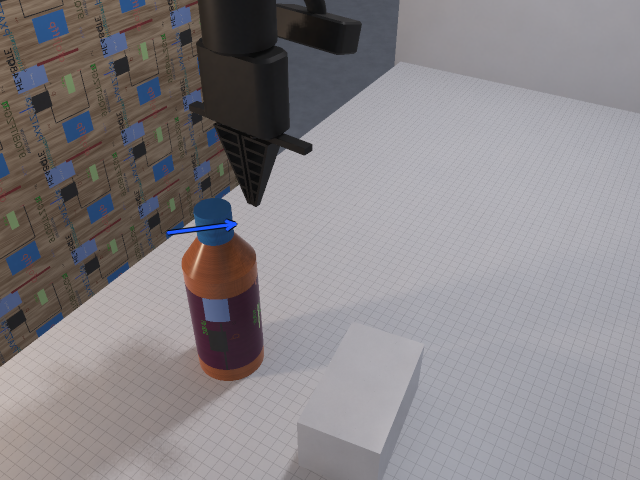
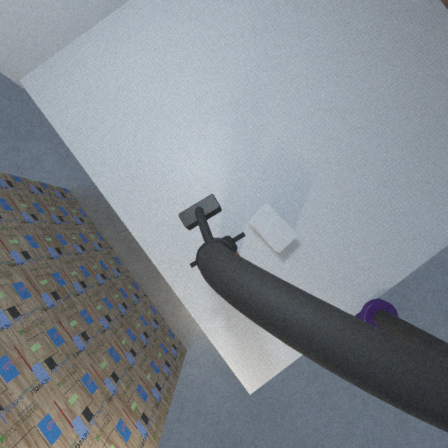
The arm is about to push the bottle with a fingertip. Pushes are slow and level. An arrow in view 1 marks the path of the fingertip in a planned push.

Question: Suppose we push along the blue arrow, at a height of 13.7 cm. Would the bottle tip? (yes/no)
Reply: yes

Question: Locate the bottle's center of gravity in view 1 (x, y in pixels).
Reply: [224, 301]
